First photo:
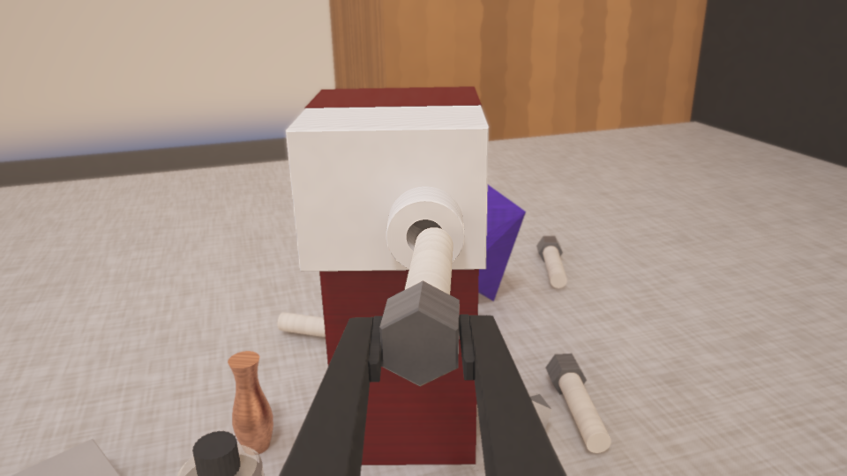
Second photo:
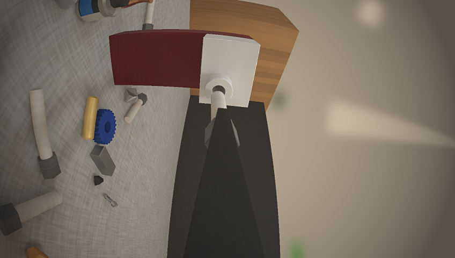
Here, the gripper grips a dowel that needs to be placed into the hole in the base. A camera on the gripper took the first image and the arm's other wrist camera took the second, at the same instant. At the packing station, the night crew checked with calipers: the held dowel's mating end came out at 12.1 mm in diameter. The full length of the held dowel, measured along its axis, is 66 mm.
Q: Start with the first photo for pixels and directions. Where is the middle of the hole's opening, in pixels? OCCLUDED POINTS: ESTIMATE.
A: x=425, y=237

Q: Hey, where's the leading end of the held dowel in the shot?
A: x=434, y=245

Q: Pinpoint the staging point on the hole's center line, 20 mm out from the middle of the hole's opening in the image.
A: x=424, y=263

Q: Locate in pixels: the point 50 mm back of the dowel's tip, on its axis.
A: x=423, y=316

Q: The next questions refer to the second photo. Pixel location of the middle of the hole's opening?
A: x=218, y=91

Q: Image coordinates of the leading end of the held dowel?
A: x=217, y=97

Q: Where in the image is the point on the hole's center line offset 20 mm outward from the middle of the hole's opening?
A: x=218, y=101

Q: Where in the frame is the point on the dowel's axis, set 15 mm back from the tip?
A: x=218, y=104

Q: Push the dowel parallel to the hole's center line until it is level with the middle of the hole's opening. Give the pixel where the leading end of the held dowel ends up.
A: x=217, y=94

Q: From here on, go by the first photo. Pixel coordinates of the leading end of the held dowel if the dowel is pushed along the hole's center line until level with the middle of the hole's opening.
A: x=434, y=238

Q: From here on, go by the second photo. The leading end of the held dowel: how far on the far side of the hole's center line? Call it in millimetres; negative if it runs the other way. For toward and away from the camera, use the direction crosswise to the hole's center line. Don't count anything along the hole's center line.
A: 2.8

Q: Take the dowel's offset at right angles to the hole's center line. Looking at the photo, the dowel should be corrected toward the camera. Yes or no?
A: Yes

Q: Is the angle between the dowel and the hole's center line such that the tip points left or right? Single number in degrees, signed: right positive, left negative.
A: -3

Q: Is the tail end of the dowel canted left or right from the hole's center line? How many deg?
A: Right, 3 degrees

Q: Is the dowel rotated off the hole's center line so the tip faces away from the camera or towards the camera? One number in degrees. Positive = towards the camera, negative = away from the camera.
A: -3
